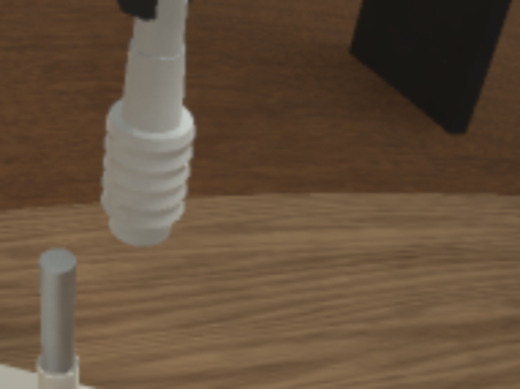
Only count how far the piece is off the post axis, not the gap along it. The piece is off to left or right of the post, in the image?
Right
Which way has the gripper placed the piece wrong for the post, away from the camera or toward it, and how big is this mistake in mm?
Away from the camera, 17.5 mm.
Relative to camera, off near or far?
Far
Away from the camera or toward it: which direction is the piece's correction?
Toward the camera.
